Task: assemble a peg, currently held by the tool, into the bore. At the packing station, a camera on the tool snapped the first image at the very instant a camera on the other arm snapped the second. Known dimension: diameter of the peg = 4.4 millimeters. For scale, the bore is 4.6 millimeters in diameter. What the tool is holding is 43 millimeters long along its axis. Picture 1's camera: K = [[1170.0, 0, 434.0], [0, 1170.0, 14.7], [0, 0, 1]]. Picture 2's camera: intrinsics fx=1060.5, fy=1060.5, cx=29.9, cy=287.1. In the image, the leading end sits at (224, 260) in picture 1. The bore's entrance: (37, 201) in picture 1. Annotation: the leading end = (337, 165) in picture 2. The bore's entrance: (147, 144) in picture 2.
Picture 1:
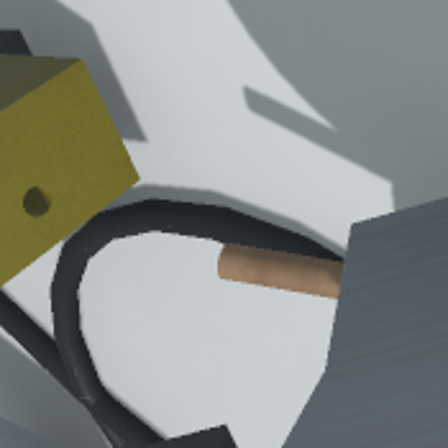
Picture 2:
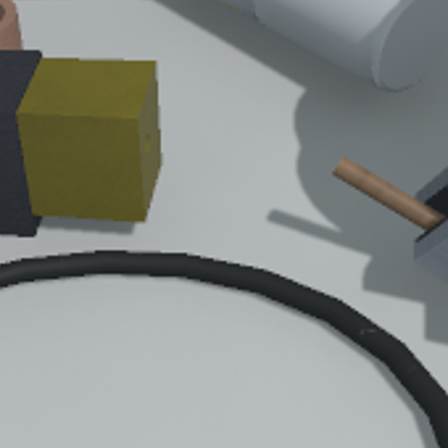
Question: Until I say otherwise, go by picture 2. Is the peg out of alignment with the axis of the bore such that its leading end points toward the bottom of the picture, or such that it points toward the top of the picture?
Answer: up
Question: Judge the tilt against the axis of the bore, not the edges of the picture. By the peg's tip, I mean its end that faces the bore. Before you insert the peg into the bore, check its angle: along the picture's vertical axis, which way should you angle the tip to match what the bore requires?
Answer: Down
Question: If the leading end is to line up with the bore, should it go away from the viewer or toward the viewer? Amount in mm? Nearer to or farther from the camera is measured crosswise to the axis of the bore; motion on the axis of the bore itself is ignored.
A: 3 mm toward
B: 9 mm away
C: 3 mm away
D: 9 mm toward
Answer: C
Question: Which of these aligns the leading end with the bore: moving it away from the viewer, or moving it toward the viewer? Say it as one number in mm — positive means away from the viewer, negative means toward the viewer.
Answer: 3
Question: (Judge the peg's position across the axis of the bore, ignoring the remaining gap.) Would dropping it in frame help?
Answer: No
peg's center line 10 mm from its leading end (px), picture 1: (301, 274)
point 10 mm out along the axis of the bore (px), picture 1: (76, 209)
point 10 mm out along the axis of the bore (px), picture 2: (193, 147)
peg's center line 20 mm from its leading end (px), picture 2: (425, 217)
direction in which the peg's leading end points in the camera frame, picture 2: [-0.81, -0.55, 0.21]
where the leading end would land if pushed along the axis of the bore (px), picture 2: (144, 155)
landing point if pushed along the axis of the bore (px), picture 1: (48, 221)
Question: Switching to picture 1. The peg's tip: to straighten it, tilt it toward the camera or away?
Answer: Away, by 28°.
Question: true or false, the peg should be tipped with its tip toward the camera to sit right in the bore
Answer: false
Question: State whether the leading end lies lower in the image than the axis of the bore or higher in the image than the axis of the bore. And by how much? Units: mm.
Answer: lower, 2 mm
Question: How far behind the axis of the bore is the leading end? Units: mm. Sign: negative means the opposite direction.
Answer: 3
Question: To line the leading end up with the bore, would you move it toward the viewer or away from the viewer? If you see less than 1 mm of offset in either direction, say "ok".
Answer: toward
